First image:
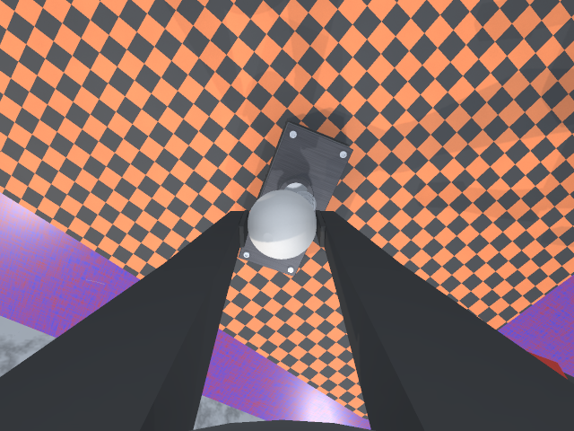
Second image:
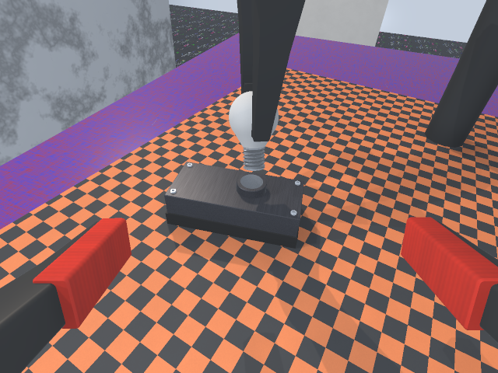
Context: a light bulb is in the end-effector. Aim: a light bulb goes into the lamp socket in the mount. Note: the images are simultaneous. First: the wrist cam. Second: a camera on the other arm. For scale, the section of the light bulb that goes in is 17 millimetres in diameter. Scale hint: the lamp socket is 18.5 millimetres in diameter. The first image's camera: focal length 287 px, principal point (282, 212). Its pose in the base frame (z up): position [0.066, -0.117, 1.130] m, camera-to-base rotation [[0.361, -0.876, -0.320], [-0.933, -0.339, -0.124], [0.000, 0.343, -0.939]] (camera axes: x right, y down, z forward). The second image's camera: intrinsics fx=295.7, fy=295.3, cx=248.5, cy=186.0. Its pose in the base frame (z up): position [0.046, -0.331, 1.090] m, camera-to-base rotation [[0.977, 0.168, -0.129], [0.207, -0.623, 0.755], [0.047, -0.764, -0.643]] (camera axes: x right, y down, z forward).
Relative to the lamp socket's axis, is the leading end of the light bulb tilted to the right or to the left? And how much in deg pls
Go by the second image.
4° right
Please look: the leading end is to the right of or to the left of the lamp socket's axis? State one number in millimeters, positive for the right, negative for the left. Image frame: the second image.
1
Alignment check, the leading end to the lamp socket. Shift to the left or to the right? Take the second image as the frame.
left
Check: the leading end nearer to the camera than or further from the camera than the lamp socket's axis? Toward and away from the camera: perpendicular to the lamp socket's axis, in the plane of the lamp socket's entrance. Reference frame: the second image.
nearer
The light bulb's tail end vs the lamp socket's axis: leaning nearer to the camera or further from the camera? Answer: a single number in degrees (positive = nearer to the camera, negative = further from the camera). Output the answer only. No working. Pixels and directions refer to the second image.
-21
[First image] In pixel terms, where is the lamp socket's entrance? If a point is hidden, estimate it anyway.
(295, 195)
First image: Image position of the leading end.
(303, 203)
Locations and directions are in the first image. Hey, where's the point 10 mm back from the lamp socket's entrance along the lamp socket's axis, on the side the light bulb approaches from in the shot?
(296, 200)
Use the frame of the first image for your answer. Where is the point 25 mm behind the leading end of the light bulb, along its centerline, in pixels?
(290, 215)
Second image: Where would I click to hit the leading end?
(254, 168)
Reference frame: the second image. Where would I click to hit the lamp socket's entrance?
(251, 181)
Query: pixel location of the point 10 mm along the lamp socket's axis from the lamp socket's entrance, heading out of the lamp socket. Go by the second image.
(252, 171)
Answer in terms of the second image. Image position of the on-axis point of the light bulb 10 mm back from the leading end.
(254, 155)
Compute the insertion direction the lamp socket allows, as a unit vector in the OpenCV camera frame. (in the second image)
[-0.05, 0.76, 0.64]
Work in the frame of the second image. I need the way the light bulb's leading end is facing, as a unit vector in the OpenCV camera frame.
[0.01, 0.95, 0.33]
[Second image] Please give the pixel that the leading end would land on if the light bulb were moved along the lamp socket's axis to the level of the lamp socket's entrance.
(252, 184)
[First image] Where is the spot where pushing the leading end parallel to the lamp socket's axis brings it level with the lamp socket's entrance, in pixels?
(302, 195)
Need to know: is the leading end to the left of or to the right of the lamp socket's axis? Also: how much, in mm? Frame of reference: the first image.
4 mm right
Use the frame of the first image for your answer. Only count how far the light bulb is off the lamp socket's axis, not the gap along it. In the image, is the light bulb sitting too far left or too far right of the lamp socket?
Right
